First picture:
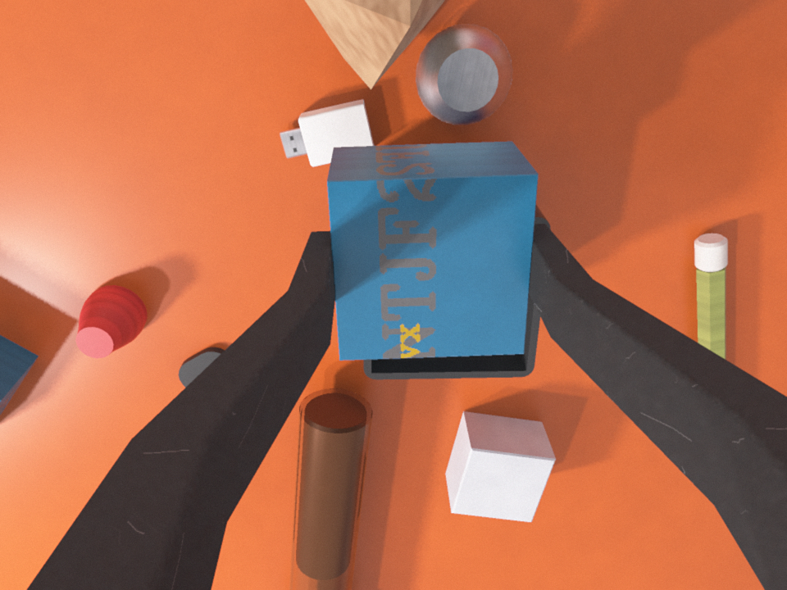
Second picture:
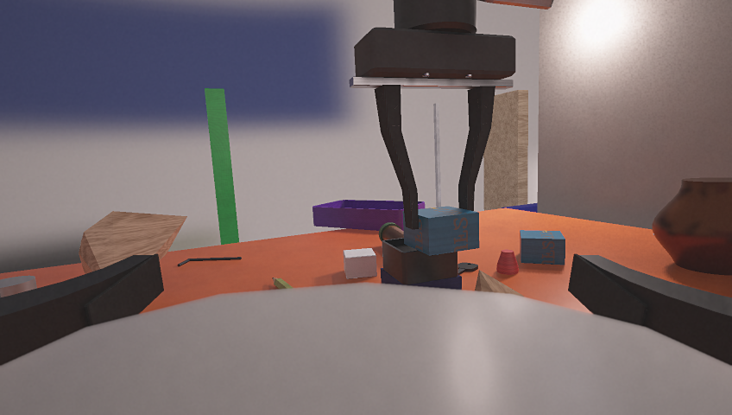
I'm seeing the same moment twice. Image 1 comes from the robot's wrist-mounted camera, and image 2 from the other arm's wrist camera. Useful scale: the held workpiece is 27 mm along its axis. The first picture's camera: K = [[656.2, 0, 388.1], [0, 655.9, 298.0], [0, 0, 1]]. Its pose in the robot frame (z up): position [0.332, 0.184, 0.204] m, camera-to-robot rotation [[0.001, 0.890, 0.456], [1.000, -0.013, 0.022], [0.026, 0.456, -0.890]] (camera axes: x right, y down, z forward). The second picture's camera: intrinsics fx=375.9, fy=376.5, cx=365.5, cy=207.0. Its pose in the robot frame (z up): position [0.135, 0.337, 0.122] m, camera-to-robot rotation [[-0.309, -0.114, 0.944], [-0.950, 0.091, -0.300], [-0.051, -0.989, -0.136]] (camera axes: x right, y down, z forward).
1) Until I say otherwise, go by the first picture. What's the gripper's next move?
Move the held workpiece 3.1 mm right and 23.3 mm away from the camera. Then slide it straight in.
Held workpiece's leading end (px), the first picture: (423, 227)
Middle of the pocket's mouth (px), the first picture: (452, 303)
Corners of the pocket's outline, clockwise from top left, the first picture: (369, 227), (542, 225), (526, 370), (371, 373)
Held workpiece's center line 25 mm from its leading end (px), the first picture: (431, 269)
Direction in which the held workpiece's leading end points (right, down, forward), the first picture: [-0.03, -0.46, 0.89]
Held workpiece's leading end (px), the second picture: (440, 245)
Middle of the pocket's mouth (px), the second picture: (417, 242)
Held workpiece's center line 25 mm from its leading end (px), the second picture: (439, 214)
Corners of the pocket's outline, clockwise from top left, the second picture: (383, 240), (429, 235), (455, 245), (404, 252)
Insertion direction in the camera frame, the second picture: [0.05, 0.99, 0.14]
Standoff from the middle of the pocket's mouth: 1.0 mm
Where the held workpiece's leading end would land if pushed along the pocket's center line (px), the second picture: (440, 247)
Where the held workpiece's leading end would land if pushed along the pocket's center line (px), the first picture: (422, 226)
